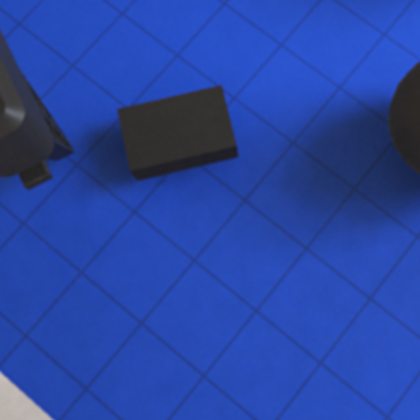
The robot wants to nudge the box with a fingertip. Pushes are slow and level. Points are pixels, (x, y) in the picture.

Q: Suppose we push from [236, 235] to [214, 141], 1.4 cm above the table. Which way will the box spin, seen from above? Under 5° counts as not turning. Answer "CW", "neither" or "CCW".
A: CCW

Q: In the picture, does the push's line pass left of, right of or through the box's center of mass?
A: Right of it

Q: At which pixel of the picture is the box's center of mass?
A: [178, 133]
